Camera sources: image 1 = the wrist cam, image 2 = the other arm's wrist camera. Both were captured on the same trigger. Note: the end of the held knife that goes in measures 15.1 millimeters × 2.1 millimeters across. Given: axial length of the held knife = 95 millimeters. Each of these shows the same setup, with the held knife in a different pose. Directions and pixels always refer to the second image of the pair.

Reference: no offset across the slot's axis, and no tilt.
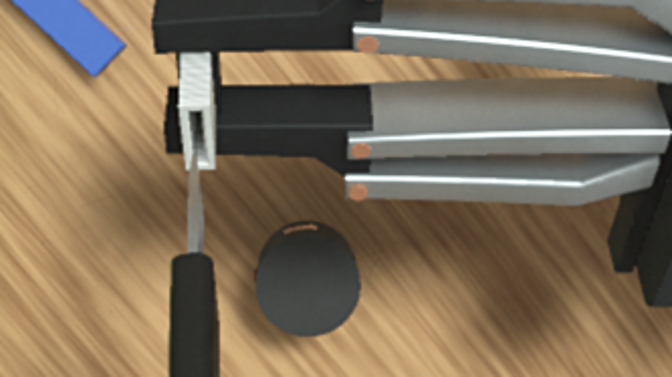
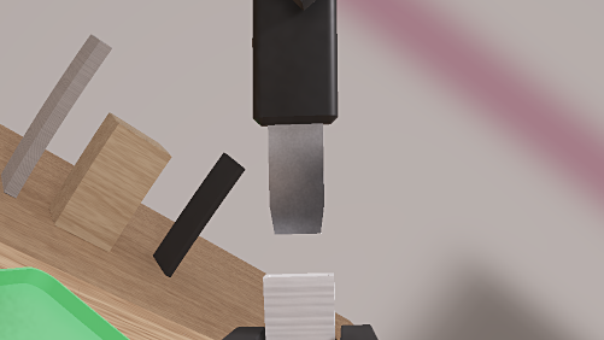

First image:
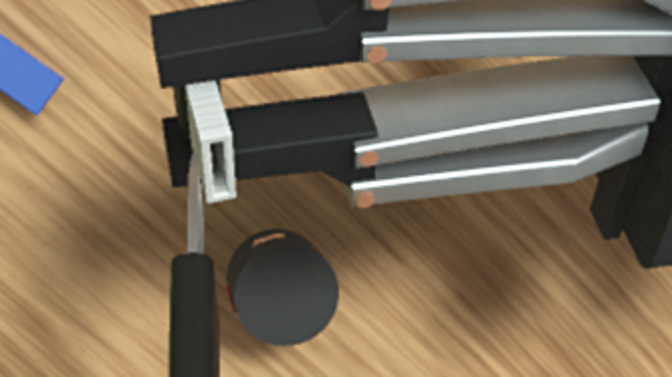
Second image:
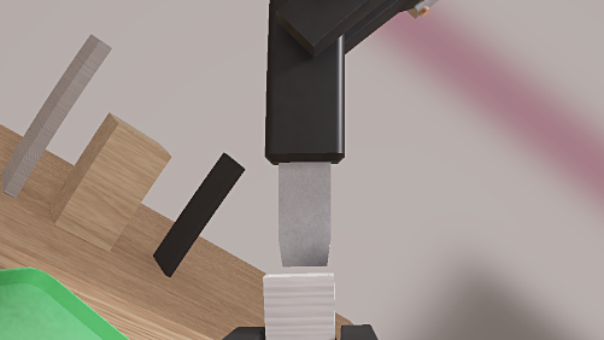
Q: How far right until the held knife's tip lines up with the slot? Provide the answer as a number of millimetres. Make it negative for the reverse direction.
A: -1.7
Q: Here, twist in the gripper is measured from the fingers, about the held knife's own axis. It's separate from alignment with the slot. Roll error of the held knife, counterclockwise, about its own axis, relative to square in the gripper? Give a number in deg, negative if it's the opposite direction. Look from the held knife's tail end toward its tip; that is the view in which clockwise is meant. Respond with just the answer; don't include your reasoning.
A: 0
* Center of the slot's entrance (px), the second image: [298, 275]

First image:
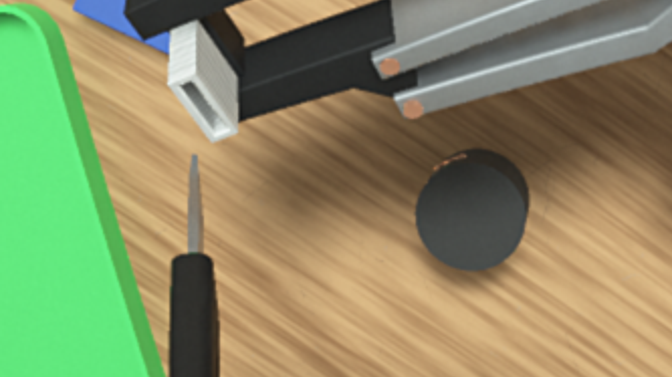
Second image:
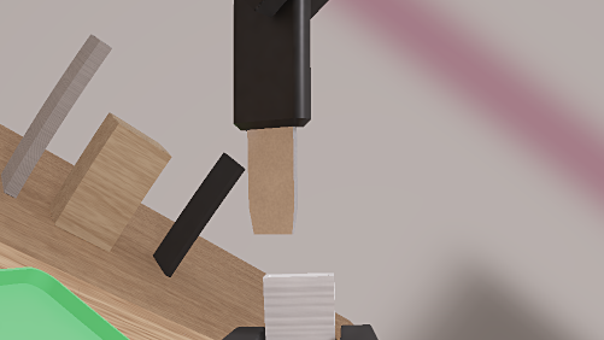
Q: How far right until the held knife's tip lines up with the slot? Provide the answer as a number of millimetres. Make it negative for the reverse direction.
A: 6.8
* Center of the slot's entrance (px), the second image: [298, 275]
